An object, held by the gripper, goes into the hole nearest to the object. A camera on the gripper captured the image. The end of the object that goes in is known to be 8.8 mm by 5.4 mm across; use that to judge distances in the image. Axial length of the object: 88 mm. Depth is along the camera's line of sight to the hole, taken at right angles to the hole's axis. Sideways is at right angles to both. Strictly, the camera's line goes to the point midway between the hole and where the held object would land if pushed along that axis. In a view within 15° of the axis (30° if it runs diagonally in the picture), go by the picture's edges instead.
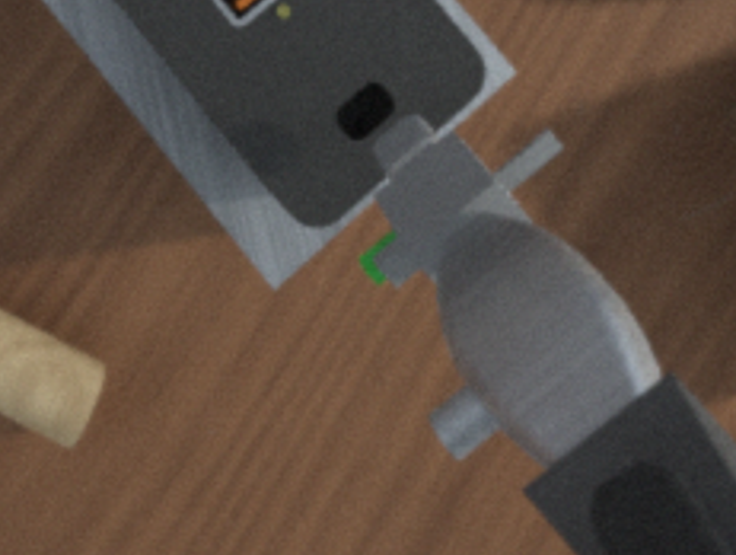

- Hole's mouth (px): [365, 111]
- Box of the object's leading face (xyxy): [373, 114, 429, 166]
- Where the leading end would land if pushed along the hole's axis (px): [385, 133]
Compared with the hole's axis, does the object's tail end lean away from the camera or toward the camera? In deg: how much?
Away, 9°
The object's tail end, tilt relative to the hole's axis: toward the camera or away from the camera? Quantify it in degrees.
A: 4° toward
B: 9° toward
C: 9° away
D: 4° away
C
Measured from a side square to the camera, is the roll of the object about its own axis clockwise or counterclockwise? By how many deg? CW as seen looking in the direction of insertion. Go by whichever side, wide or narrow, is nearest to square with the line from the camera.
Counterclockwise, 7°
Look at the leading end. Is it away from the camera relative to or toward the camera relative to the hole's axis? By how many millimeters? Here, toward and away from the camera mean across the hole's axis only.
Away, 4 mm
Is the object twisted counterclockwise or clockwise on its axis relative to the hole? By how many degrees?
Counterclockwise, 4°
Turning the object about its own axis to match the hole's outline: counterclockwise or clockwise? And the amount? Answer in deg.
Clockwise, 4°
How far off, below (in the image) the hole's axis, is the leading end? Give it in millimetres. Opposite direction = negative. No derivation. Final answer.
2
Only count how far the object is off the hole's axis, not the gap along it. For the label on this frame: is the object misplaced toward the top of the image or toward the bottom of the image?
Bottom
